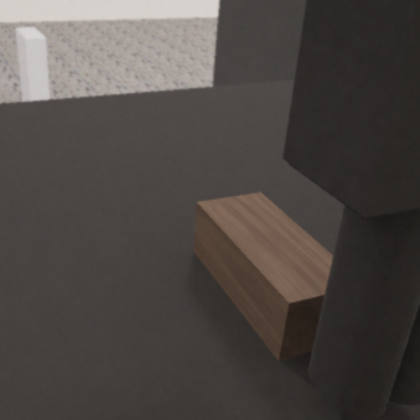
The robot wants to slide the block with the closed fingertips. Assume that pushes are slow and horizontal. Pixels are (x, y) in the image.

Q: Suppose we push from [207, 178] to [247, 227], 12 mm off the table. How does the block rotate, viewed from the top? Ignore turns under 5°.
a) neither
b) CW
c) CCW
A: a
